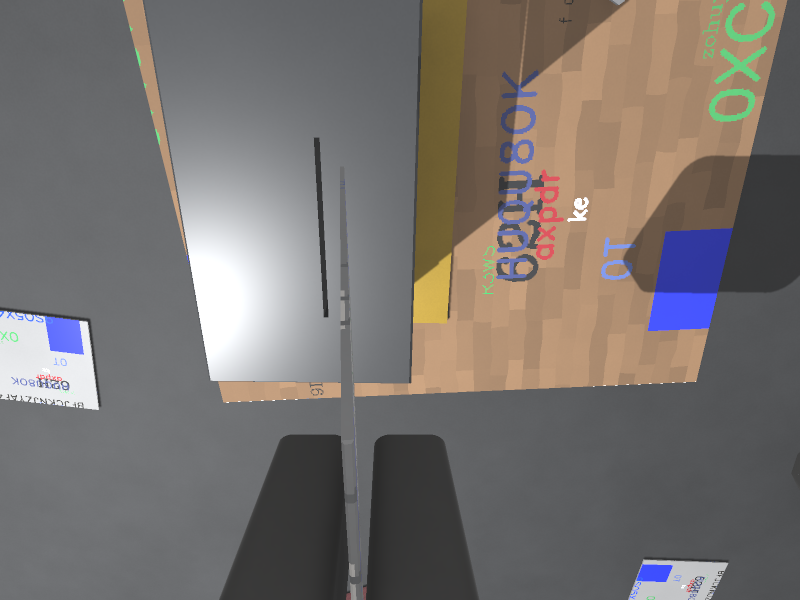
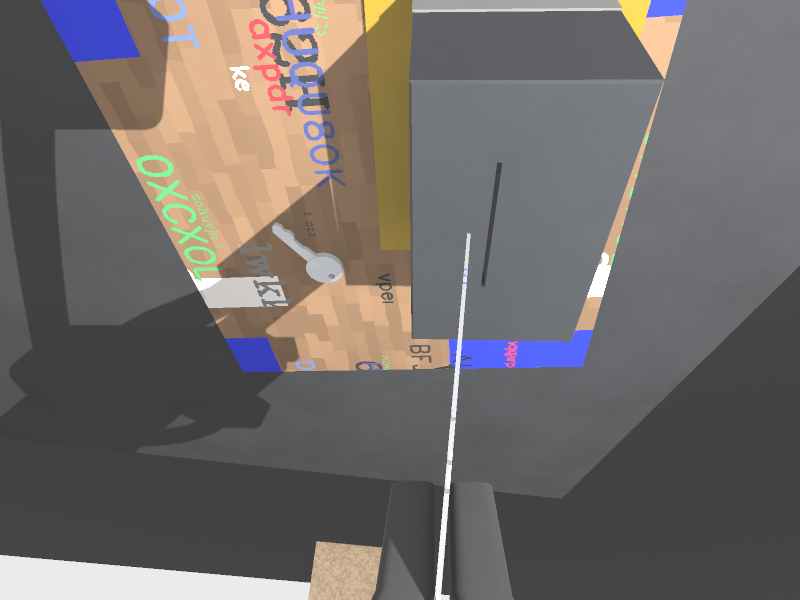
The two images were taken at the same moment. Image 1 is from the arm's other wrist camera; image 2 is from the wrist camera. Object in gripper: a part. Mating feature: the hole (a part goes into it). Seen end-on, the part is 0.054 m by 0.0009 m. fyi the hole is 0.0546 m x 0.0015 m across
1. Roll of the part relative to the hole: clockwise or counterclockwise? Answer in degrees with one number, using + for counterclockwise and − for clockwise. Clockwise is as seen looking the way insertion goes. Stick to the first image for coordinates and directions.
0.9

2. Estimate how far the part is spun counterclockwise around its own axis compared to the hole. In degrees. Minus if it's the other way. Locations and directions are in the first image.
0.9

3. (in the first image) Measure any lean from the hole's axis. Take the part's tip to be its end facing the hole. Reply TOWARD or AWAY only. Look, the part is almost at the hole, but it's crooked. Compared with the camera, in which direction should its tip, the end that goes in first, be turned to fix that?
TOWARD

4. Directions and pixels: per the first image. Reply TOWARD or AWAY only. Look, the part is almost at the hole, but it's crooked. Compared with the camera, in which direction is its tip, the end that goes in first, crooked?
AWAY

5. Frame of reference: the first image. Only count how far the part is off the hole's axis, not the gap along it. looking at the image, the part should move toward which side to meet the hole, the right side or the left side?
the left side

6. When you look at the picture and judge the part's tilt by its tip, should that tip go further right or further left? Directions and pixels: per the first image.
The tip should go further right.

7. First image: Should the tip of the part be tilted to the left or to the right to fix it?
The tip should be tilted to the right.
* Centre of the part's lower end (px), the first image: (347, 281)
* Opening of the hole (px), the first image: (321, 234)
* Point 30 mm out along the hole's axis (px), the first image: (305, 277)
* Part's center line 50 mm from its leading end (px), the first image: (352, 417)
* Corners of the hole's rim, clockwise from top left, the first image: (313, 140), (319, 140), (328, 315), (323, 315)
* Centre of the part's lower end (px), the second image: (463, 301)
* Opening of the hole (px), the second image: (490, 231)
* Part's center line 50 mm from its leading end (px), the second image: (450, 457)
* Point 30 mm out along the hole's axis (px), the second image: (497, 297)
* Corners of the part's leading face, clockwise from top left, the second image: (466, 236), (470, 237), (461, 351), (458, 351)
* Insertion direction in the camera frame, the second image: [0.04, -0.74, 0.67]
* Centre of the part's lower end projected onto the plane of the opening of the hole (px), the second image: (460, 231)
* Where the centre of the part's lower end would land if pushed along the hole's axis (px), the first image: (357, 235)
